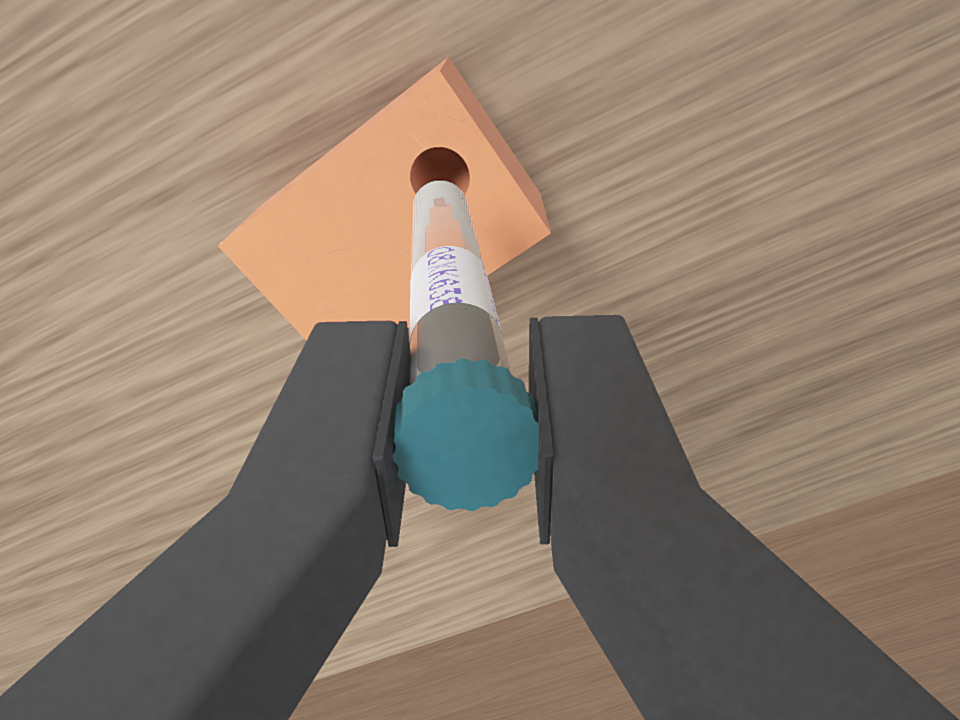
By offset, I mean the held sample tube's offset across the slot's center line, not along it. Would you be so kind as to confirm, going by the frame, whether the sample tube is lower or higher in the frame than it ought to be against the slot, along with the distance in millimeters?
Higher, 1.8 mm
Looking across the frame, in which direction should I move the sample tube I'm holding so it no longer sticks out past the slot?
To the left.
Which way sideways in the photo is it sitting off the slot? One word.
right
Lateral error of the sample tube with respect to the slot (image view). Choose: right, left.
Right
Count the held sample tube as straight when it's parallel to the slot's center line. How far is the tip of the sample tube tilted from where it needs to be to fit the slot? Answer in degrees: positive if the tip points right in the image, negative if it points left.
-5°
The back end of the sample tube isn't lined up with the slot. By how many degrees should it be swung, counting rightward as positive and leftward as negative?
-5°
